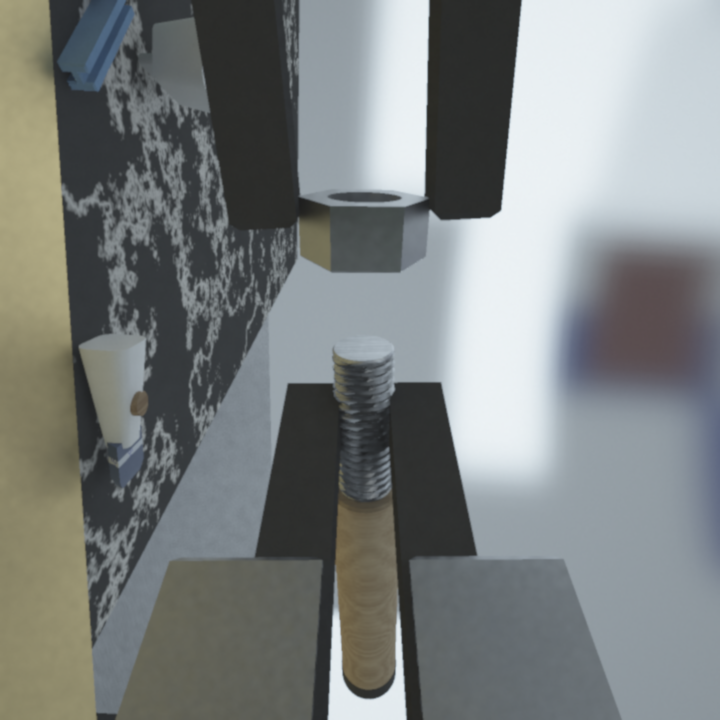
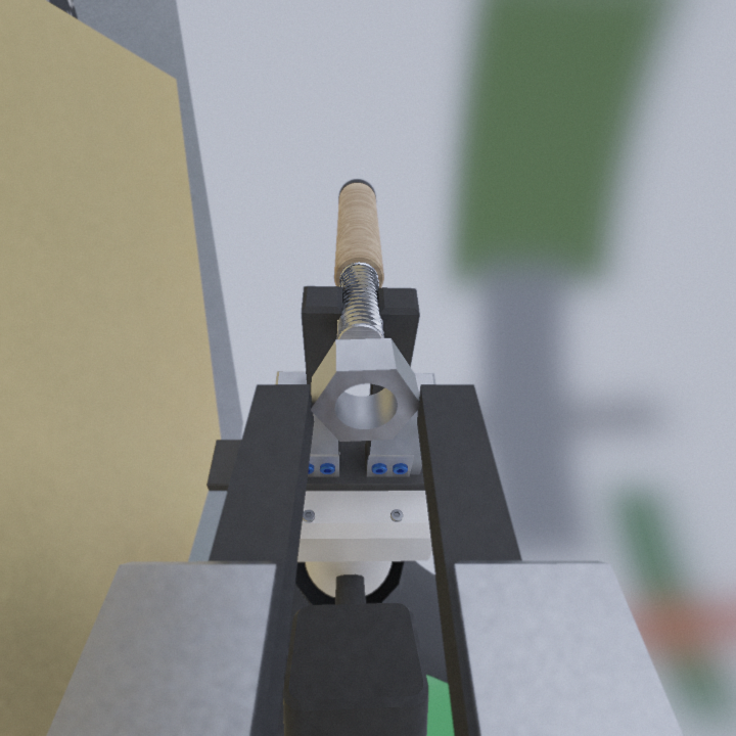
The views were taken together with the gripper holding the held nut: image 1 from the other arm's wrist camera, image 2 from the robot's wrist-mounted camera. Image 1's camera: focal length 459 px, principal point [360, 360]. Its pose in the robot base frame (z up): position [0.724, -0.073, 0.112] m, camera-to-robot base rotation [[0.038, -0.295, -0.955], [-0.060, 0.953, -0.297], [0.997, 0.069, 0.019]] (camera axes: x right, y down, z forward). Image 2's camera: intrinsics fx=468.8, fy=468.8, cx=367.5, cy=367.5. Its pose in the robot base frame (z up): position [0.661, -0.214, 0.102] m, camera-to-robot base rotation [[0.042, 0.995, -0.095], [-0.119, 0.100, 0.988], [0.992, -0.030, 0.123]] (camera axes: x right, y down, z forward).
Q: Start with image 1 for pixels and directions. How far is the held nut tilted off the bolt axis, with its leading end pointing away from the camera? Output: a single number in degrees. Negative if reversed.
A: 0
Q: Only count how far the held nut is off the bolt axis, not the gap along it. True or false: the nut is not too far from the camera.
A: False
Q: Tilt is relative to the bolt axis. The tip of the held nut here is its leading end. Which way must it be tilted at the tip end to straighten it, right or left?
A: right
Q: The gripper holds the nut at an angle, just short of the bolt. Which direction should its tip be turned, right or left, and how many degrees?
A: Right, 2 degrees
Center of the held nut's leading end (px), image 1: [363, 257]
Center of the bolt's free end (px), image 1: [363, 347]
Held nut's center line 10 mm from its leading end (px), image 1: [364, 198]
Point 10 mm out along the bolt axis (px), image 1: [362, 296]
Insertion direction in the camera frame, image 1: [0.02, 0.89, 0.46]
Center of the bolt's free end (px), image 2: [360, 344]
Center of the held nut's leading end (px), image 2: [363, 374]
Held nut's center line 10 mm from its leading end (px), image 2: [366, 406]
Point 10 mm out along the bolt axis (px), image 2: [361, 370]
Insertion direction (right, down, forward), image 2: [-0.03, -0.63, 0.78]
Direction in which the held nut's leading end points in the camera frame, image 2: [-0.06, -0.63, 0.78]
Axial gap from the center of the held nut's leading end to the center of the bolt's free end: 15.9 mm
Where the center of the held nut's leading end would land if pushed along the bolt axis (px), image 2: [362, 332]
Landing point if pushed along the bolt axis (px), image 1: [364, 339]
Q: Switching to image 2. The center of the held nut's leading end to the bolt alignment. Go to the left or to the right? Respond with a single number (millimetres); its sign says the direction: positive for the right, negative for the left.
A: -0.5
